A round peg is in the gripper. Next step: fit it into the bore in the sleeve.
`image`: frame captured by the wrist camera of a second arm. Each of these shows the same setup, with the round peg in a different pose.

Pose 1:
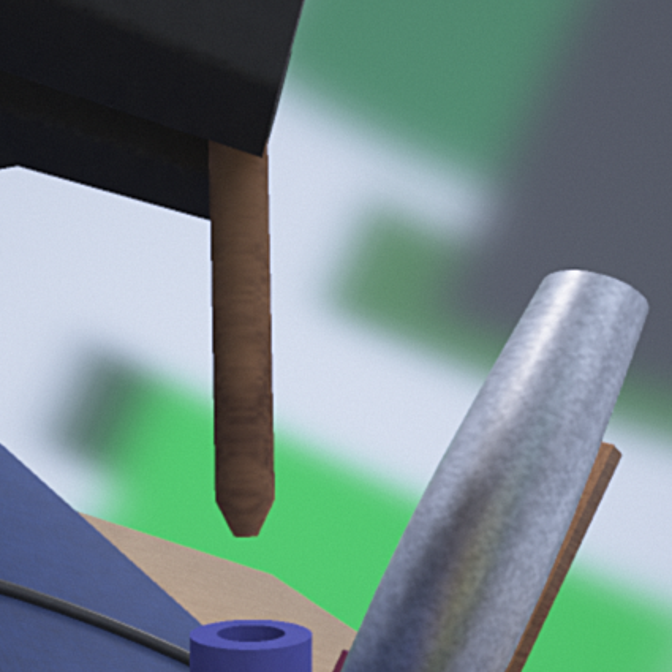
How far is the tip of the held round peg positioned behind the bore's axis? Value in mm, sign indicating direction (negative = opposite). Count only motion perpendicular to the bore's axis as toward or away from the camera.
+4
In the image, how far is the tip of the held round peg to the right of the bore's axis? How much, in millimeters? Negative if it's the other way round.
0
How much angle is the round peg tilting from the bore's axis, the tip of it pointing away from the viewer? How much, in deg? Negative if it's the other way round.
-1
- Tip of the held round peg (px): (245, 536)

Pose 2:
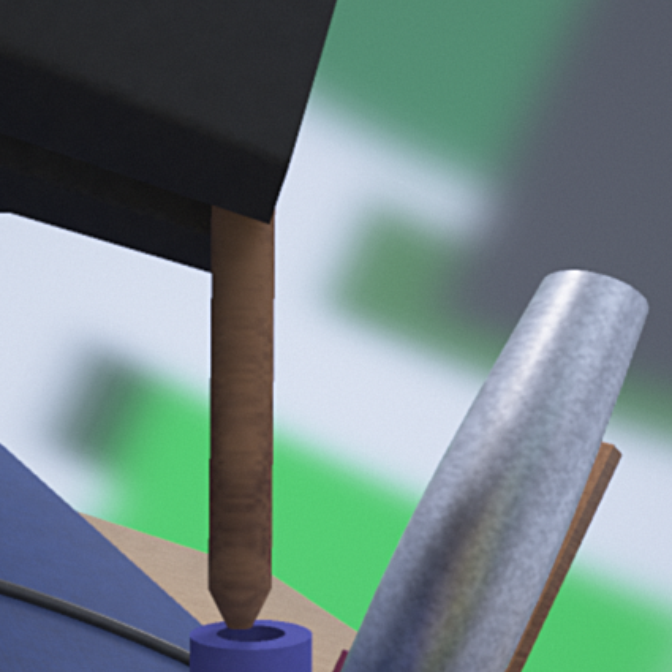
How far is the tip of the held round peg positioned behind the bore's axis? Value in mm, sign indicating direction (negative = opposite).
+2
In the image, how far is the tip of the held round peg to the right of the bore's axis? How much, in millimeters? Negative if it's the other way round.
-1
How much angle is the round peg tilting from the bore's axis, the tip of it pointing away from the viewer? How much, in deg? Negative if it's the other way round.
+1
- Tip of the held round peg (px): (239, 626)

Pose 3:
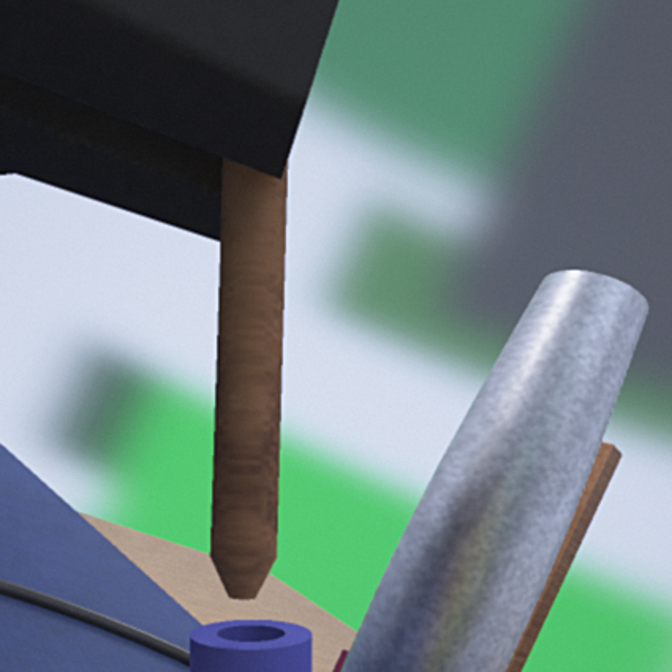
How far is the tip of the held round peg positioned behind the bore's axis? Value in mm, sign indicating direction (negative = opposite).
-1
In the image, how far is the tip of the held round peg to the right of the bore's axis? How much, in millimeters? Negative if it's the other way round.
-1
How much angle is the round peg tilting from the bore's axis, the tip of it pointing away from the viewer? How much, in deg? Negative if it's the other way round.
-1
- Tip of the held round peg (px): (242, 597)

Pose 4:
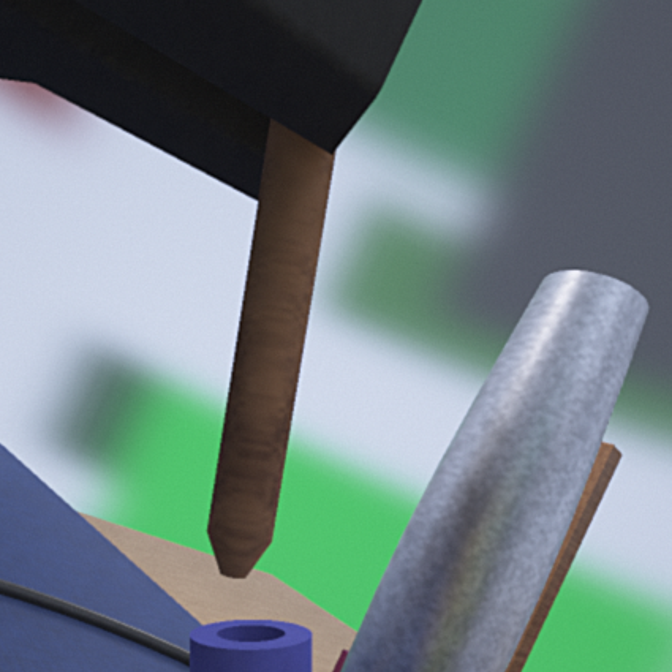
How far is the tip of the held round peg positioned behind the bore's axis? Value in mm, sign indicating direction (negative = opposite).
0
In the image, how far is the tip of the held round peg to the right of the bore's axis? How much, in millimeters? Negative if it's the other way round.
-1
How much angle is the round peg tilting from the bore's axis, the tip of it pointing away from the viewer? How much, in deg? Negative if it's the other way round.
+6
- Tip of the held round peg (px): (233, 574)

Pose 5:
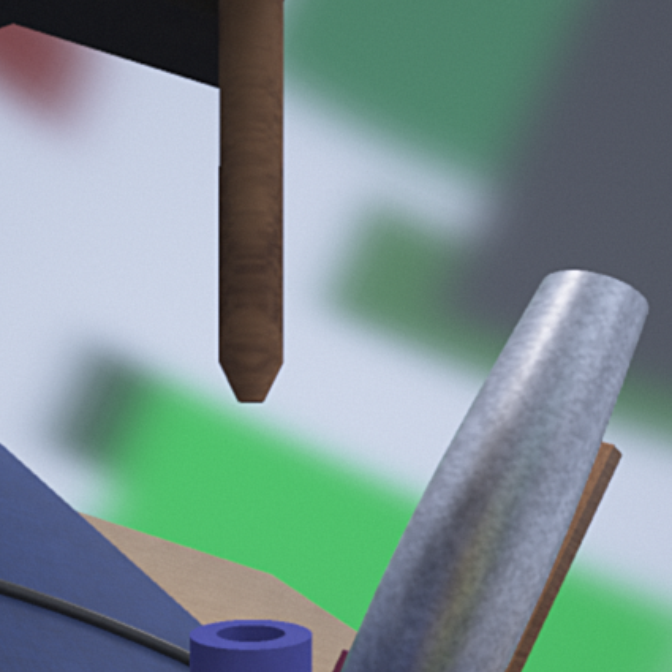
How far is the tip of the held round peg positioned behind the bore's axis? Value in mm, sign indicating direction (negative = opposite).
0
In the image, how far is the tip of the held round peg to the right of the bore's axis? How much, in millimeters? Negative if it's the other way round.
0
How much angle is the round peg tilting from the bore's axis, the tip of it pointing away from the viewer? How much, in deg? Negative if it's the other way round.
0
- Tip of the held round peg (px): (251, 401)

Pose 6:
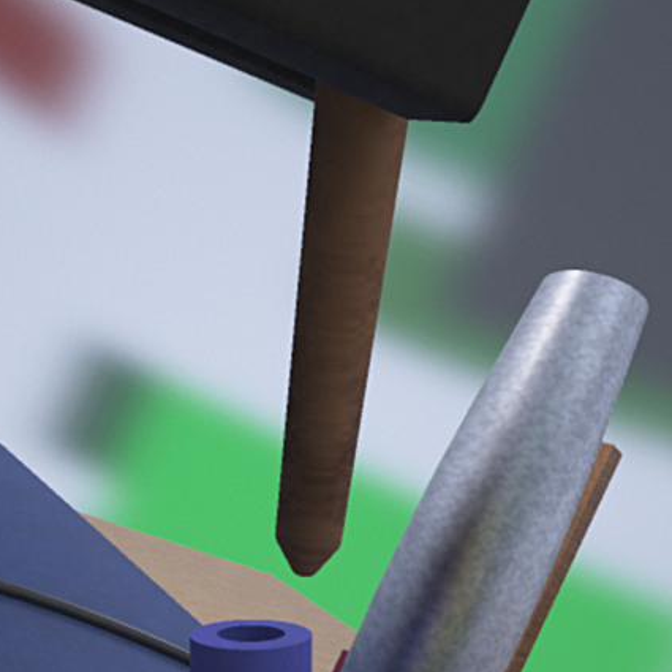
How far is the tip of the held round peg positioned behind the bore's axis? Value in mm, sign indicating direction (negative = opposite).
+1
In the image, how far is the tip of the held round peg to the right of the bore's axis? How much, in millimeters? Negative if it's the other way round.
+4
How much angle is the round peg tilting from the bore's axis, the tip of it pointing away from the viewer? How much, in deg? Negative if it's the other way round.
+31
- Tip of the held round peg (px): (304, 568)
